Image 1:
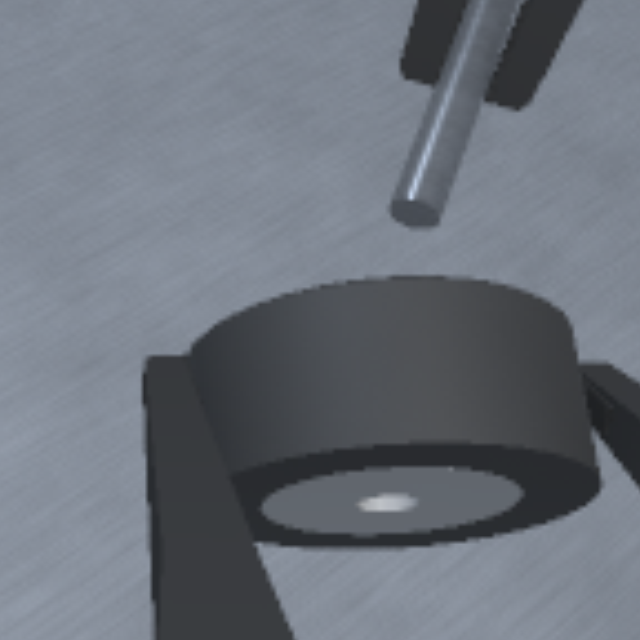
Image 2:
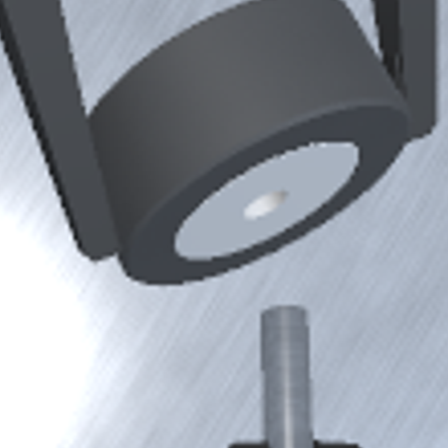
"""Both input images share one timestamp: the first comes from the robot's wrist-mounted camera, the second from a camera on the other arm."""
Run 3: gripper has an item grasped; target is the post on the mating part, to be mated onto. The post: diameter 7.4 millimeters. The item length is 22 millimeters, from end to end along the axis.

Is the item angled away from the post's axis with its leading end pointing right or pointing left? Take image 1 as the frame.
Left
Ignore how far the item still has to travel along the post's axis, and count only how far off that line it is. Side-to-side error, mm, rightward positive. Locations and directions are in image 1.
1.0 mm
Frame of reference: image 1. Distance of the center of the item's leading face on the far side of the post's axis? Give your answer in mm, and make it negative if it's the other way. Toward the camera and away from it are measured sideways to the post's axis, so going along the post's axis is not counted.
4.3
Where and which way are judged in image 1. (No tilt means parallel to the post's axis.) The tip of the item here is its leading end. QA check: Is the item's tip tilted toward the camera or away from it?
The tip is tilted 4° toward the camera.
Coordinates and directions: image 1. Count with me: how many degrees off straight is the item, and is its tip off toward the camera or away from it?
4 degrees, toward the camera.
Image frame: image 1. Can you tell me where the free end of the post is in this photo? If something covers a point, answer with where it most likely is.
[414, 214]
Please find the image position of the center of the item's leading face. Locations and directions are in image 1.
[370, 353]
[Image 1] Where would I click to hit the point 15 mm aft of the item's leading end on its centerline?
[382, 456]
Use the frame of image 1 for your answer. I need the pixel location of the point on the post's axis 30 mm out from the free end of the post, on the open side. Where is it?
[349, 390]
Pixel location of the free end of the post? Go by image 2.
[283, 314]
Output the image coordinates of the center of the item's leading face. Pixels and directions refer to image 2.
[265, 204]
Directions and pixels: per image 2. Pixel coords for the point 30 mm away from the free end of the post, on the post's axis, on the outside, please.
[278, 146]
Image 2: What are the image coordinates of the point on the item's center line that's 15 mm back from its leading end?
[227, 132]
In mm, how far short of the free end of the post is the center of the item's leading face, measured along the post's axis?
21.5 mm
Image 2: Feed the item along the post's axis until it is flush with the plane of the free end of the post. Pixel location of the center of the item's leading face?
[269, 323]
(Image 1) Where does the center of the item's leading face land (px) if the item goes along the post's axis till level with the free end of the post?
[415, 231]
